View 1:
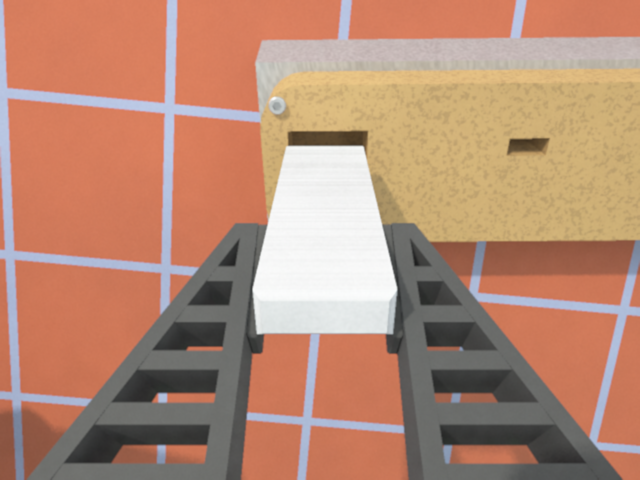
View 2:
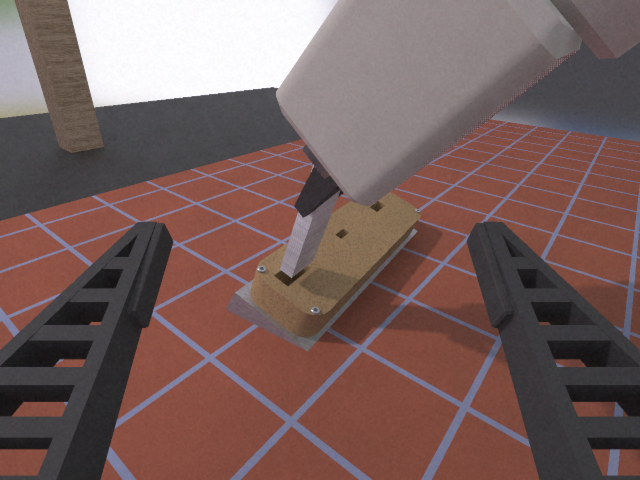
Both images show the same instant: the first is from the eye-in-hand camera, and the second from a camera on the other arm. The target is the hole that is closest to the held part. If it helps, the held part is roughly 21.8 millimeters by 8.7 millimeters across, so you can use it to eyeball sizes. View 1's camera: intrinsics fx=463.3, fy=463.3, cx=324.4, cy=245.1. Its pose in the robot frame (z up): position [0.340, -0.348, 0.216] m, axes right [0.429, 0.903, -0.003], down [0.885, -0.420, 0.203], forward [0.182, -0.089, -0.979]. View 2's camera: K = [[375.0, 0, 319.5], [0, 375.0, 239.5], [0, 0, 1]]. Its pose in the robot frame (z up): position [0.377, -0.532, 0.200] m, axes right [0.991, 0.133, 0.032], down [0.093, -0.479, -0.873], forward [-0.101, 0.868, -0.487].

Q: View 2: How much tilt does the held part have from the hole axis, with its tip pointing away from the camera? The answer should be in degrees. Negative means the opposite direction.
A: 0

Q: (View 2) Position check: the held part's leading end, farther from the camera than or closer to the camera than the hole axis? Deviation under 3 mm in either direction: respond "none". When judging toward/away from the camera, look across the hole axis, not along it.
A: none

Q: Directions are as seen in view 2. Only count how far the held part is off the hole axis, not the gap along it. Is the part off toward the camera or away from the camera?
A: toward the camera

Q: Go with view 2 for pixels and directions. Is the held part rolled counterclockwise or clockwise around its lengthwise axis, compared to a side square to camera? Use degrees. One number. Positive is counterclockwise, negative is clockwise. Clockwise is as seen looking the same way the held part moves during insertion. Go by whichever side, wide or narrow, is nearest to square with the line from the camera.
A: -24

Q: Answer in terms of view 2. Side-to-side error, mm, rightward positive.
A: 0.8 mm

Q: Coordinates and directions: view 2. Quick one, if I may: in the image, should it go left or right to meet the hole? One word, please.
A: left

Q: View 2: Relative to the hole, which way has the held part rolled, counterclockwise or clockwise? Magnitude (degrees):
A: 0 deg
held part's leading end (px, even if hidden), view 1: (324, 159)
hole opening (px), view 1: (327, 148)
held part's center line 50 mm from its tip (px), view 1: (324, 244)
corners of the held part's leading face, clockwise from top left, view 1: (291, 149), (358, 149), (357, 170), (291, 170)
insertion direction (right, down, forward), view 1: [0.00, -0.50, 0.86]
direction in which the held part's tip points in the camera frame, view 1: [0.00, -0.49, 0.87]
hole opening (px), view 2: (293, 271)
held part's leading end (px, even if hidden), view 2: (296, 266)
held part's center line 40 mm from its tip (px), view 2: (315, 213)
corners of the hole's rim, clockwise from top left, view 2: (273, 275), (297, 258), (311, 267), (287, 286)
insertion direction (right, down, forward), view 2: [-0.30, 0.74, 0.61]
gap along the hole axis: 0.0062 m
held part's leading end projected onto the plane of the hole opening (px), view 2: (293, 273)
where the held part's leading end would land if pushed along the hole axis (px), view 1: (324, 152)
